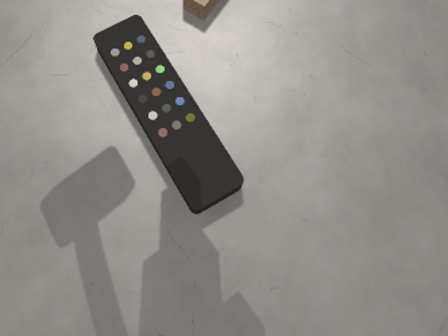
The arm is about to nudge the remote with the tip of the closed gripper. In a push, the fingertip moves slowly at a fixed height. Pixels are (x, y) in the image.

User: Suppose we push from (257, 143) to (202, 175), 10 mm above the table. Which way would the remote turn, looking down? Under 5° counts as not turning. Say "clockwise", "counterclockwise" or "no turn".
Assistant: clockwise
